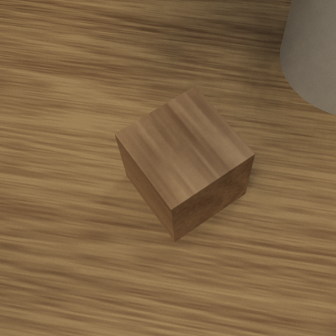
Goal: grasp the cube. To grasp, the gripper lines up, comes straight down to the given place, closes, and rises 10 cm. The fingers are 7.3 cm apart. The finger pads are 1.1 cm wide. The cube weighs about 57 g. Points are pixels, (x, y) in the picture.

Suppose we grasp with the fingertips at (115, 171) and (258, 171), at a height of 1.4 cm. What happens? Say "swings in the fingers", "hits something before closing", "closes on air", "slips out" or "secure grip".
secure grip
